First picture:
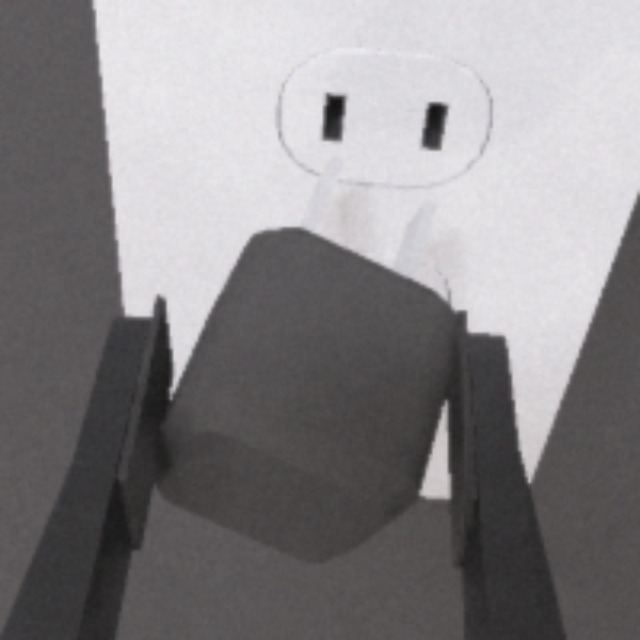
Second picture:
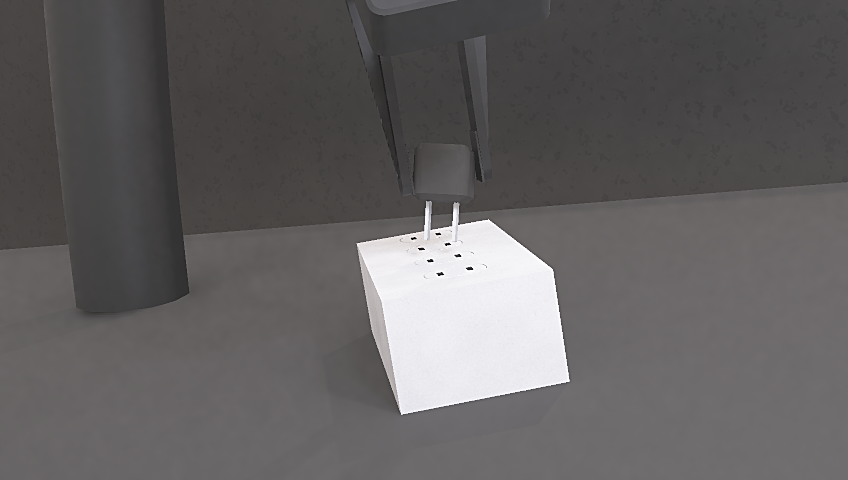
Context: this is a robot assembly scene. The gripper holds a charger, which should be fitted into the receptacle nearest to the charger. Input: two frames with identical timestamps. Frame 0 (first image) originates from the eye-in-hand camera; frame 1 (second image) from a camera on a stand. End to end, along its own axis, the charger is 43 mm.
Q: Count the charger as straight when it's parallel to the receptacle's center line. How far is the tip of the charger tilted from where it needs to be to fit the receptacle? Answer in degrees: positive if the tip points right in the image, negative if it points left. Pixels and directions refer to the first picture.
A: +14.4°
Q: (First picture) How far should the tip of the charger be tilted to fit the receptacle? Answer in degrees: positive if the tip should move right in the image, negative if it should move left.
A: -14.4°
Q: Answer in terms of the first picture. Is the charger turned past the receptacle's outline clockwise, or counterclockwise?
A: clockwise
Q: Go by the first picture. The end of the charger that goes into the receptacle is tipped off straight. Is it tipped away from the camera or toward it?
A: toward
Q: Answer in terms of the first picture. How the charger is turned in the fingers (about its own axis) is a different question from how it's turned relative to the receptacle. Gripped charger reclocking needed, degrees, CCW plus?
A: +19.2°
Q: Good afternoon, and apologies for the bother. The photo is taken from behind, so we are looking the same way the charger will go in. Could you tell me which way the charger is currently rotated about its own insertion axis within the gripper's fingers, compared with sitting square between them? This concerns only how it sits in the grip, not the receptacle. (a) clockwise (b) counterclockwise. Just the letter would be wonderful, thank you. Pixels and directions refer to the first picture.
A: a
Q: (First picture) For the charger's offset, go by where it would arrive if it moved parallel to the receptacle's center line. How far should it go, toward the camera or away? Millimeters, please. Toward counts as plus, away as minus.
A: +5.4 mm
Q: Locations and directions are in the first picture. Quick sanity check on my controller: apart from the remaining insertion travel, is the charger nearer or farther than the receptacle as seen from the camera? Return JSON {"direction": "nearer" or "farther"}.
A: {"direction": "farther"}
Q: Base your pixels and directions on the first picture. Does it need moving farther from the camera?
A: No.
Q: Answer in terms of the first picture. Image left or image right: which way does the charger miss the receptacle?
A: Image left
